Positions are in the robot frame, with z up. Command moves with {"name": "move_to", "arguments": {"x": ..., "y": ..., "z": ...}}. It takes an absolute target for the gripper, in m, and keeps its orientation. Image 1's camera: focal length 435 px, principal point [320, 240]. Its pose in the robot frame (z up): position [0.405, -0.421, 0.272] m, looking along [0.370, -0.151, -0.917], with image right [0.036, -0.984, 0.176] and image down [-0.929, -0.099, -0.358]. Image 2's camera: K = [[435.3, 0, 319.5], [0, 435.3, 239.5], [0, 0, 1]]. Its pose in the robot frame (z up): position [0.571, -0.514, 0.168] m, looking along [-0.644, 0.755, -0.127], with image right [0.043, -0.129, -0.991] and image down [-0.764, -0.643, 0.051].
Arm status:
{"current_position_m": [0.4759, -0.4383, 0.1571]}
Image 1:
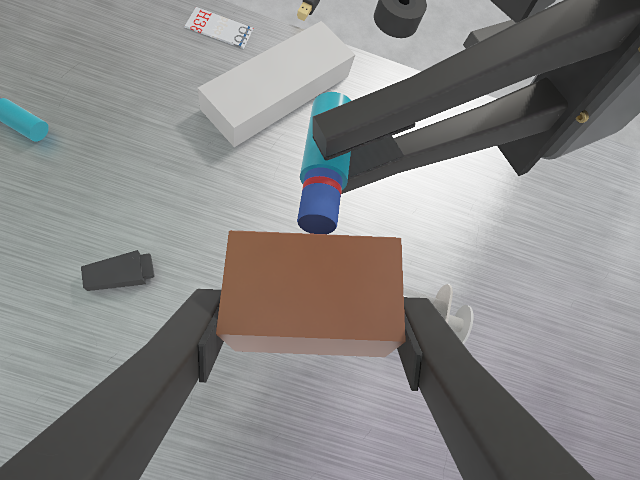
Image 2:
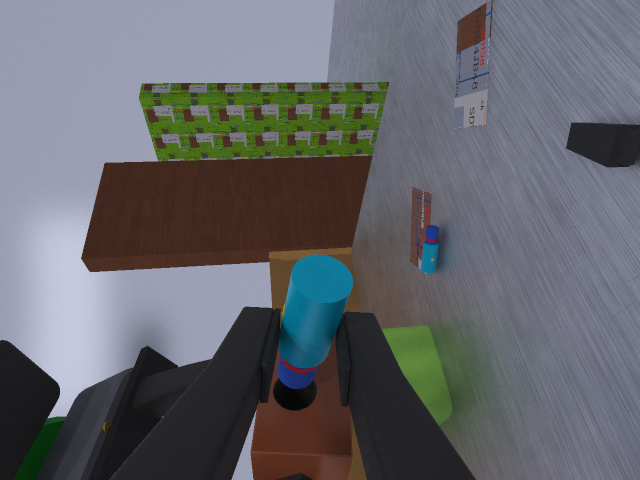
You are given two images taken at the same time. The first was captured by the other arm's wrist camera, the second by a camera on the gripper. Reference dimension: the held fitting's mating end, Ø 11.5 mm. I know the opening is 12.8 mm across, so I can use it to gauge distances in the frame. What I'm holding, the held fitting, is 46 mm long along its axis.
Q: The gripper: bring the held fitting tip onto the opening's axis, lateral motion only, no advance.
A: {"name": "move_to", "arguments": {"x": 0.4759, "y": -0.4400, "z": 0.1575}}
